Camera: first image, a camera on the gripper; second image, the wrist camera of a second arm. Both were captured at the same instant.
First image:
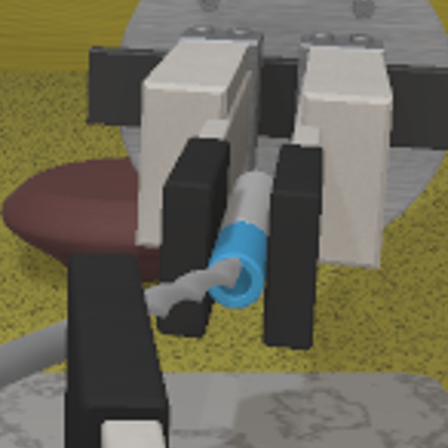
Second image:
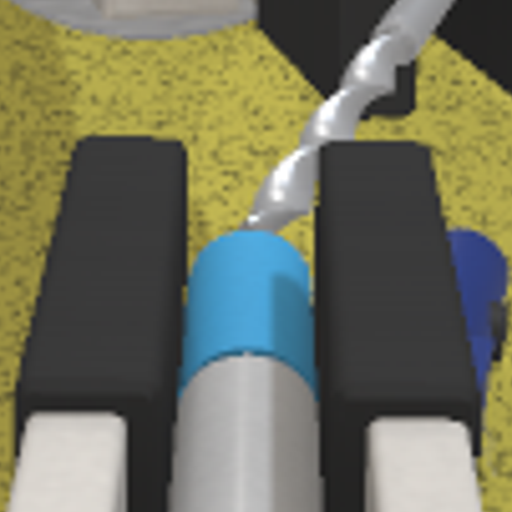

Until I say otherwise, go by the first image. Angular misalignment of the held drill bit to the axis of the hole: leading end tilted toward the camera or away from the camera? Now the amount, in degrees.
away, 2 degrees
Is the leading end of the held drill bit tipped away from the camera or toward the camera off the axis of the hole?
away
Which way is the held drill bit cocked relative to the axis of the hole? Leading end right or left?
right
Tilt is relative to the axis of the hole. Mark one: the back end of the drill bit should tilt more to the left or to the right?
right
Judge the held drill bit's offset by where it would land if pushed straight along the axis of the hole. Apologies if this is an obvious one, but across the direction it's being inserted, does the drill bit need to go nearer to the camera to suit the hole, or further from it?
further
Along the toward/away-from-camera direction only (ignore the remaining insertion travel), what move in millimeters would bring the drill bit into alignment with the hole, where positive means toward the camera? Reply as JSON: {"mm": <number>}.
{"mm": -2}
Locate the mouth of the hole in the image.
[234, 282]
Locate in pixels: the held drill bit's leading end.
[234, 271]
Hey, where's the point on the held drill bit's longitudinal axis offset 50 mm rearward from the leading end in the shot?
[7, 363]
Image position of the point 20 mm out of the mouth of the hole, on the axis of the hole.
[219, 341]
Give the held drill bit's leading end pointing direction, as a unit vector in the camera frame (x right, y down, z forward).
[0.55, -0.04, 0.83]
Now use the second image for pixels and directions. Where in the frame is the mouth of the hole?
[249, 283]
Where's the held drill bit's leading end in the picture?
[251, 247]
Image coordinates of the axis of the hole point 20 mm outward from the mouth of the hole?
[252, 153]
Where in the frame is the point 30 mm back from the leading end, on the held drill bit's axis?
[393, 46]
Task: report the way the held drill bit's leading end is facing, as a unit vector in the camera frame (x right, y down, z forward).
[-0.34, 0.28, -0.90]
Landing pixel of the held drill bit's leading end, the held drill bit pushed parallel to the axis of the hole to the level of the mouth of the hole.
[250, 256]
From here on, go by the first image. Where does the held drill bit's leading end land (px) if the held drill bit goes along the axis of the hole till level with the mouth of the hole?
[234, 268]
